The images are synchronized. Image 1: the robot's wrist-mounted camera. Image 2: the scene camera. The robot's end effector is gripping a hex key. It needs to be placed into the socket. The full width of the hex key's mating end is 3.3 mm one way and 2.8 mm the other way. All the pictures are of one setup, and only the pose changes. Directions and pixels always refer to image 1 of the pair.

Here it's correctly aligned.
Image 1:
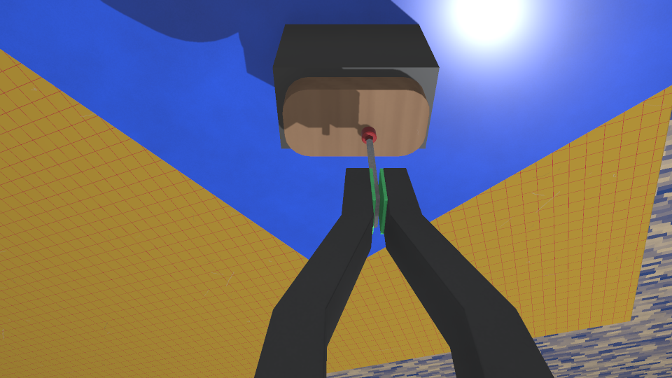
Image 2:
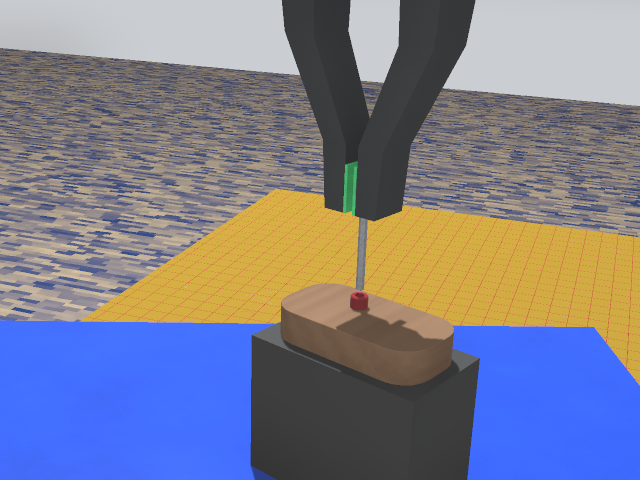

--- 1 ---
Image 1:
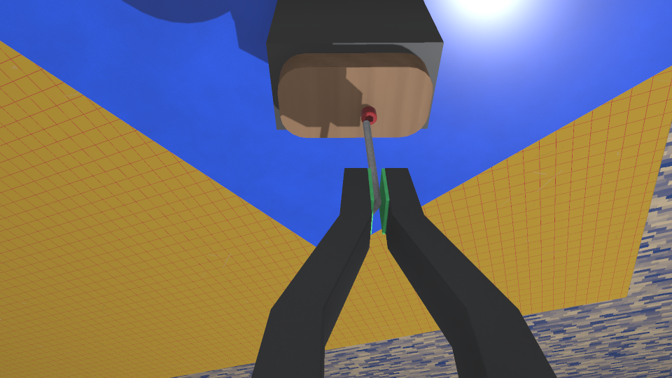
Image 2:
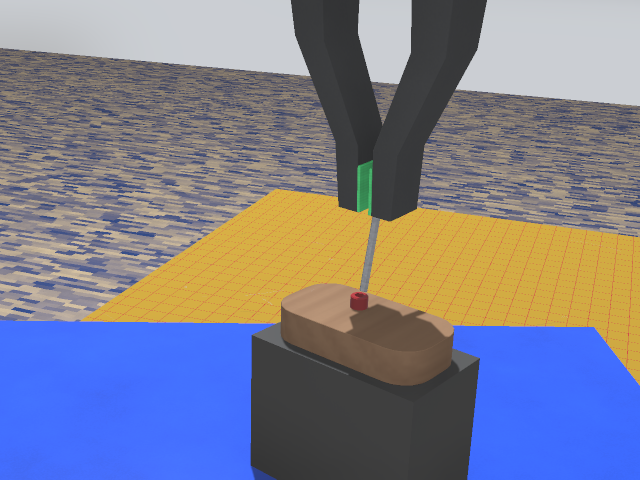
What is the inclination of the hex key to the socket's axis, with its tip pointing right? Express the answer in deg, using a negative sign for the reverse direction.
-0.8
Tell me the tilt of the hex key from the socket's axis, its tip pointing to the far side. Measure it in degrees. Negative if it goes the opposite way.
-17.0
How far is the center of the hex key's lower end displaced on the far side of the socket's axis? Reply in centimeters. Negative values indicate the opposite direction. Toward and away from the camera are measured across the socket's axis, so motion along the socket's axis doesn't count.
0.01
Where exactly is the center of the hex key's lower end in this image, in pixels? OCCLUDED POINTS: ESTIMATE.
(366, 122)
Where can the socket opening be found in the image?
(369, 119)
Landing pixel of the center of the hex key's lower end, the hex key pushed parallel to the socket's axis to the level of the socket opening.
(365, 119)
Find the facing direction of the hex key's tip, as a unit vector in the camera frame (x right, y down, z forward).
[-0.07, -0.87, 0.49]

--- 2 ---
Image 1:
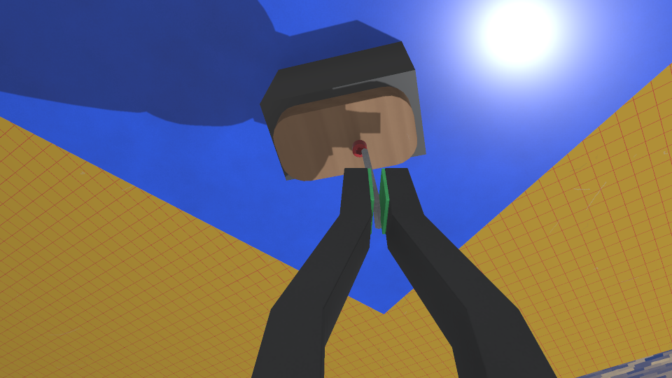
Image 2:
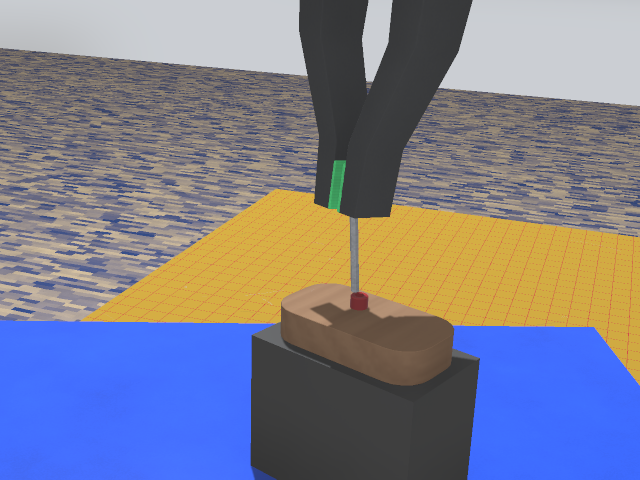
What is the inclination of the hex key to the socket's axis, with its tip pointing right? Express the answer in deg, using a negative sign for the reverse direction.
-4.3
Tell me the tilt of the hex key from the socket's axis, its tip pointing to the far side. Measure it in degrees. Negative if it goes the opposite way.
0.7
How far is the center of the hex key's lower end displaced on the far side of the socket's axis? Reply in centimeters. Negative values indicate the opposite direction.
-0.03
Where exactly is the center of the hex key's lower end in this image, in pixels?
(364, 151)
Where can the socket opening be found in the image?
(359, 151)
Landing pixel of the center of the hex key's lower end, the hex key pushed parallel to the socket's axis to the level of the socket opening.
(364, 150)
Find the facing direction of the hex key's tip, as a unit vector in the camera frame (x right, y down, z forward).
[-0.04, -0.52, 0.85]

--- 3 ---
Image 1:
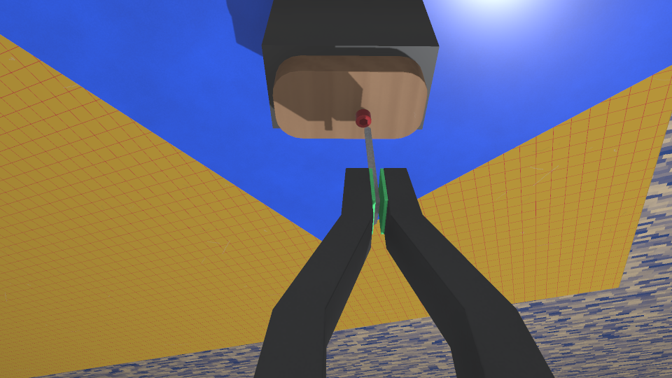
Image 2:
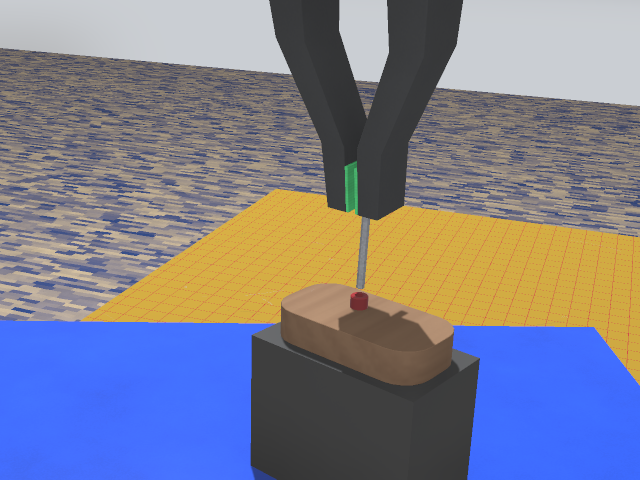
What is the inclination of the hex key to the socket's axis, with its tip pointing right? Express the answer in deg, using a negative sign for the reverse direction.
-1.4
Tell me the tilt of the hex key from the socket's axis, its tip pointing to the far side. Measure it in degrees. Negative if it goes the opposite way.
-6.1
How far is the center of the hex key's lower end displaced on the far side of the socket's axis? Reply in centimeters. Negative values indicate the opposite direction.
0.29
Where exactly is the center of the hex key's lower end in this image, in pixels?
(367, 129)
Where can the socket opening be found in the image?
(363, 122)
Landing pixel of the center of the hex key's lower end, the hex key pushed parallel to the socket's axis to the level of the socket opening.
(367, 126)
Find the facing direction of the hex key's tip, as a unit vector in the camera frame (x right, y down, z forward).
[-0.04, -0.79, 0.61]

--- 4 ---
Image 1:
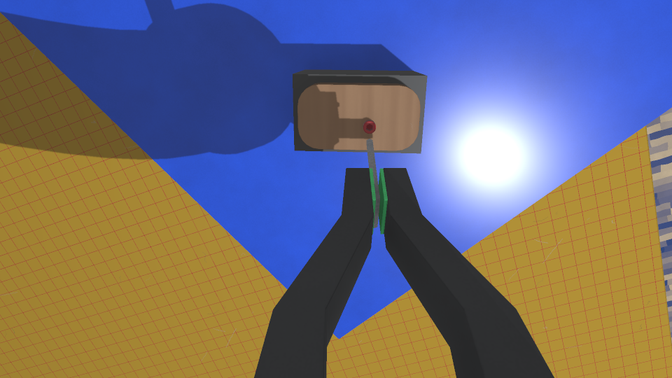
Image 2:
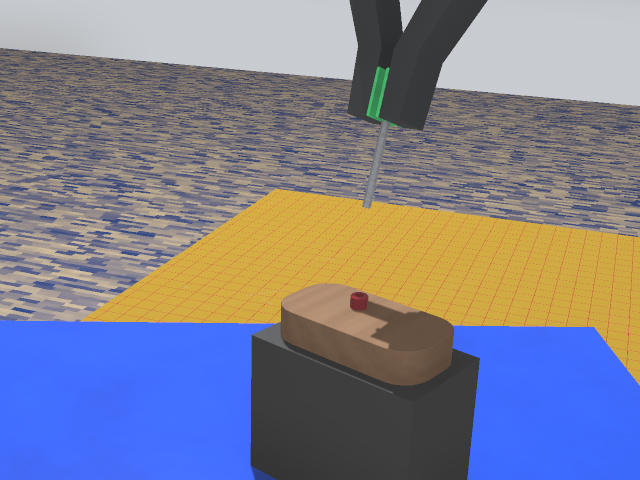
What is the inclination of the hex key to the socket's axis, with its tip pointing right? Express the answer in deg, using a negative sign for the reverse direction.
-2.8
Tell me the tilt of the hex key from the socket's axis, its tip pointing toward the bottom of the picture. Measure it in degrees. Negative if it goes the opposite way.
-21.3
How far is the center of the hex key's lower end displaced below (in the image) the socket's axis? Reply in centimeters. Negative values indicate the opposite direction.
-0.01
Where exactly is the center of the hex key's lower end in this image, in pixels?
(369, 141)
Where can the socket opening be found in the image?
(369, 127)
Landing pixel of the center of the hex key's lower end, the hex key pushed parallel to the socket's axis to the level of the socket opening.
(367, 127)
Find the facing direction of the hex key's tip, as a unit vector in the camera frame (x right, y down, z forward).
[0.00, -0.65, 0.76]
